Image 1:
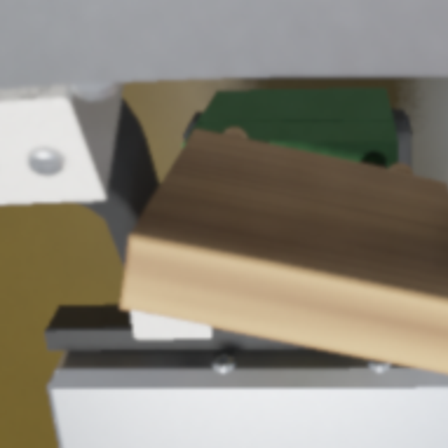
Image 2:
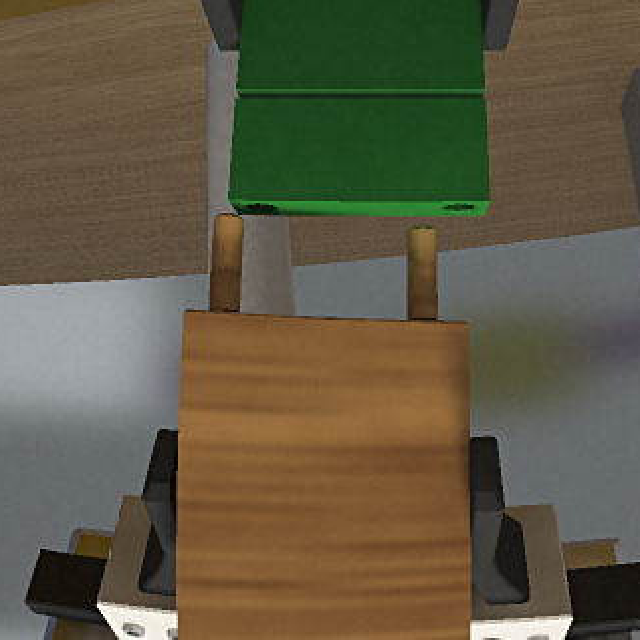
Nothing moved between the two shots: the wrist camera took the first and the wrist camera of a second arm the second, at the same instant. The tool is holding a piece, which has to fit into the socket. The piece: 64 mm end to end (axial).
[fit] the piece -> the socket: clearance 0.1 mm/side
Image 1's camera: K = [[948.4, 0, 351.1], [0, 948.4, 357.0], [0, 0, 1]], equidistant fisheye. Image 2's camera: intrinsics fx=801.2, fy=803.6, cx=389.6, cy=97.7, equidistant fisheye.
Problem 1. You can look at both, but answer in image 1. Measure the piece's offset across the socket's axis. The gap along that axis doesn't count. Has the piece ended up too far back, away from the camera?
No
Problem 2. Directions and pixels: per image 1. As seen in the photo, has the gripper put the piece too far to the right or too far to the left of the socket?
It has put it too far to the right.
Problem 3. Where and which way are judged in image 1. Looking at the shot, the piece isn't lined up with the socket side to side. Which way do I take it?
Left
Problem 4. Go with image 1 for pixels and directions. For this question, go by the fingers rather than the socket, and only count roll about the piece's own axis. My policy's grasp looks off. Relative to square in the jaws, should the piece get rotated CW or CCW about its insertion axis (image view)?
CCW
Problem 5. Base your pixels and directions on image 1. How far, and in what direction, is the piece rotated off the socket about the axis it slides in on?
13 degrees clockwise
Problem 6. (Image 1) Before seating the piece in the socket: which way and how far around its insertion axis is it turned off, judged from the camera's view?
clockwise 13°
